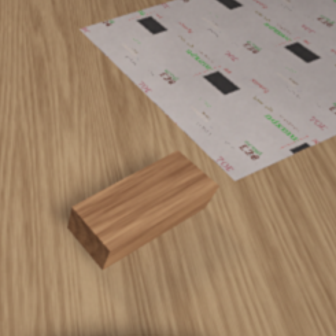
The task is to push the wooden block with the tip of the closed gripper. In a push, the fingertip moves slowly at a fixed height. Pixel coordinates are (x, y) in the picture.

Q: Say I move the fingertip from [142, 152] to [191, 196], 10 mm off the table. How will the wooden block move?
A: It slides, and turns clockwise by about 35° (seen from above).
